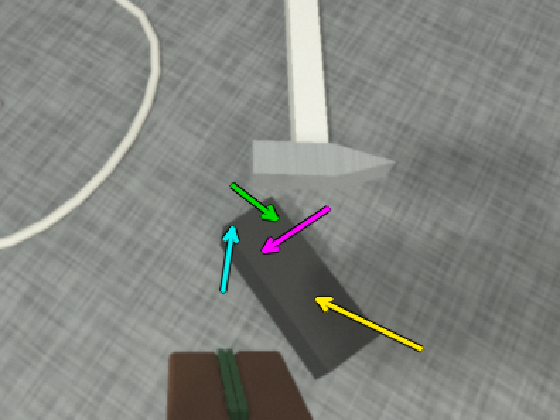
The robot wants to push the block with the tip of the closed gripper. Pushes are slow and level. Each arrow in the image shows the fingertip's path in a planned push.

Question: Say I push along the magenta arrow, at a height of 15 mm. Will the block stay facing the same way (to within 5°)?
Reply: No.
